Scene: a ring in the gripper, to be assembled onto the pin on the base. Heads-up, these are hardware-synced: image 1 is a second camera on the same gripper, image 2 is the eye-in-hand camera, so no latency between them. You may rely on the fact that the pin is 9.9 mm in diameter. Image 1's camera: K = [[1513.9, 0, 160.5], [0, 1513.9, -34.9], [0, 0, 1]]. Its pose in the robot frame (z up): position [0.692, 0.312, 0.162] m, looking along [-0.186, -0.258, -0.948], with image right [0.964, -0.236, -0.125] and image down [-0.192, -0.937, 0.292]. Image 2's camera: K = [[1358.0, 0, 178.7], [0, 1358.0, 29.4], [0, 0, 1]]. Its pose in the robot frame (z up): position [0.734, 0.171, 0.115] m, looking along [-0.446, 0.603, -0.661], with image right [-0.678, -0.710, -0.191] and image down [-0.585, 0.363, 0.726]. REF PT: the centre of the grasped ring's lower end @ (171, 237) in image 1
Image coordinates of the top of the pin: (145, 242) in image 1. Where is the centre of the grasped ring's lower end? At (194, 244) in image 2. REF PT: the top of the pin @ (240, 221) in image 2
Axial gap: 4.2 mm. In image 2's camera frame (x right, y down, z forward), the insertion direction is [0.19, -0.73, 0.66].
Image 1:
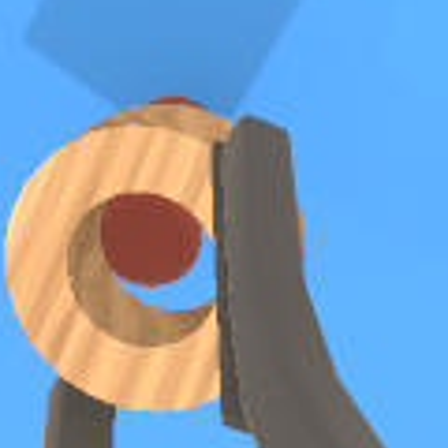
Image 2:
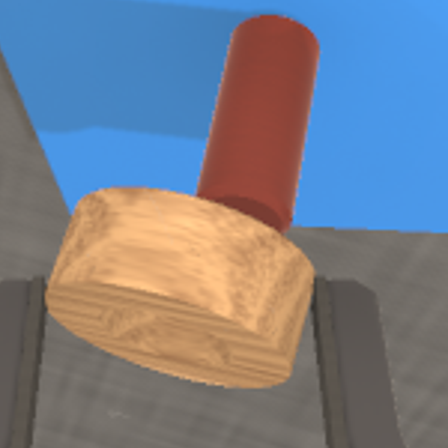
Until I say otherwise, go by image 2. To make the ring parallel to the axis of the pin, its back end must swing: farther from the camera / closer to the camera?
closer
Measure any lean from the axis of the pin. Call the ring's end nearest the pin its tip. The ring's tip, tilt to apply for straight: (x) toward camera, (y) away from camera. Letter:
y
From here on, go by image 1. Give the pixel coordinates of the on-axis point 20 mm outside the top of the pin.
(111, 362)
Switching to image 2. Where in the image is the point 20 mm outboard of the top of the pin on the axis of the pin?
(204, 407)
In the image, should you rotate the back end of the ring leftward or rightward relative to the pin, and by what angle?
Rightward, 4°
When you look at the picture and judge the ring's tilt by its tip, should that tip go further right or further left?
The tip should go further left.
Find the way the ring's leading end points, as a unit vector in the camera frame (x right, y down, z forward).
[0.28, -0.83, 0.48]
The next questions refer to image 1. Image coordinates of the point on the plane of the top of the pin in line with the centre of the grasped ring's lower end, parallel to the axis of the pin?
(176, 216)
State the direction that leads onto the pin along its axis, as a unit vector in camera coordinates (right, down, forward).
[0.12, -0.29, 0.95]
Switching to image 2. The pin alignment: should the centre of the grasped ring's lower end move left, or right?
right
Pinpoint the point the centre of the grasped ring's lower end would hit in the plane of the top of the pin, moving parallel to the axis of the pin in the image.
(202, 208)
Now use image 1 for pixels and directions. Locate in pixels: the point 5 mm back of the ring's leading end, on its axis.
(156, 253)
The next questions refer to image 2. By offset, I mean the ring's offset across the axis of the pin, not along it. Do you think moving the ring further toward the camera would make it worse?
Yes
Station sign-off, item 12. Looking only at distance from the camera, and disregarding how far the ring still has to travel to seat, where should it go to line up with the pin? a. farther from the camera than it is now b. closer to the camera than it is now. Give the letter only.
a
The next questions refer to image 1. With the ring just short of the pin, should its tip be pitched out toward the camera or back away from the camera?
Out toward the camera
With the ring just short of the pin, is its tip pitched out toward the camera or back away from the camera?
Back away from the camera
